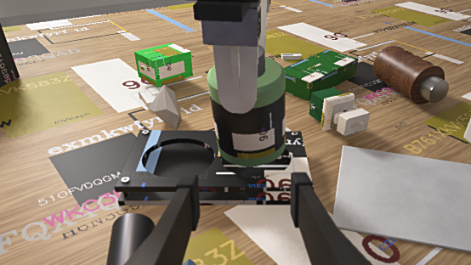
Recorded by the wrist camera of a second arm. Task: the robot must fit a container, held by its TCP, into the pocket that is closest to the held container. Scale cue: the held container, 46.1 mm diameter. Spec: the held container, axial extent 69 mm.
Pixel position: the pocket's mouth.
(256, 156)

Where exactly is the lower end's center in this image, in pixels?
(252, 146)

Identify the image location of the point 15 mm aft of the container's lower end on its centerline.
(250, 128)

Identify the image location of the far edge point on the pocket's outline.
(256, 138)

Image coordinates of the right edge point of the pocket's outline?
(290, 157)

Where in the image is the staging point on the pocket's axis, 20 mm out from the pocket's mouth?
(256, 131)

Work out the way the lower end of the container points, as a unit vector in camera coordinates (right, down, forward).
[0.03, 0.73, 0.68]

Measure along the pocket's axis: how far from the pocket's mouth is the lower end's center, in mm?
5.0 mm

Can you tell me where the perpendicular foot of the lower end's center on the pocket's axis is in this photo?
(256, 150)

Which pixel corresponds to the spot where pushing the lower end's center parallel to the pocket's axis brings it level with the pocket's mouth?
(252, 152)

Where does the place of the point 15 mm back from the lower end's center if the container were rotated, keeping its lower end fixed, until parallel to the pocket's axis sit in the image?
(252, 127)

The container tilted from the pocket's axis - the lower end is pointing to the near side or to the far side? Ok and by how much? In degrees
7° to the far side

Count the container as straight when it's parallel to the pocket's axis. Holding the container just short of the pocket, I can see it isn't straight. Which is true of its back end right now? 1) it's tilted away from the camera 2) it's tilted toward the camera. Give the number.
2

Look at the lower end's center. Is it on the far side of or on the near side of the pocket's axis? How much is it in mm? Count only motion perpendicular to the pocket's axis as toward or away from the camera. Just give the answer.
5.4 mm to the far side

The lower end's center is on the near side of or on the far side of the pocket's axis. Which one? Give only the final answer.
Far side

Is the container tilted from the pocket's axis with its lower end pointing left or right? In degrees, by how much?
4° right
